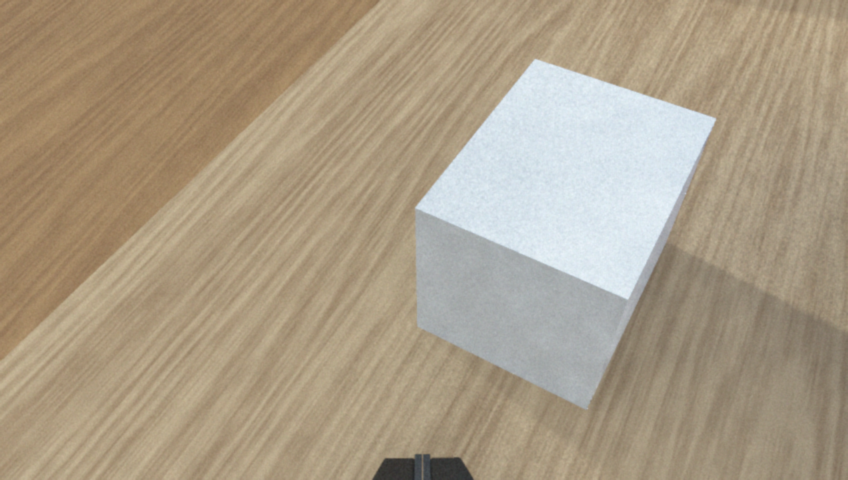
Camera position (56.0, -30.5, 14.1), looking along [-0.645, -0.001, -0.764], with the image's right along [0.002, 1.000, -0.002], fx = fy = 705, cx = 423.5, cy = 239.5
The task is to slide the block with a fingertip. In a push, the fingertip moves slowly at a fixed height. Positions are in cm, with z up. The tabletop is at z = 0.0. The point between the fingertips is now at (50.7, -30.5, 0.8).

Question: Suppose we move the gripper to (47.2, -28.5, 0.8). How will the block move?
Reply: It slides along with almost no turn.
